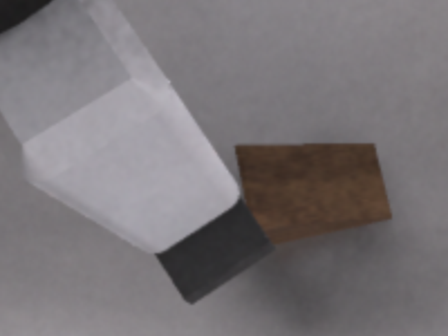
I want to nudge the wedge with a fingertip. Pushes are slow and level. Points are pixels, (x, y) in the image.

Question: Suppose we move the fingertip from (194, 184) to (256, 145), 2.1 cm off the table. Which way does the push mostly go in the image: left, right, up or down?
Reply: right

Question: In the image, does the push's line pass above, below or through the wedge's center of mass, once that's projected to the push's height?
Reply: Above it

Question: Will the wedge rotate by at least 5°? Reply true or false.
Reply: true
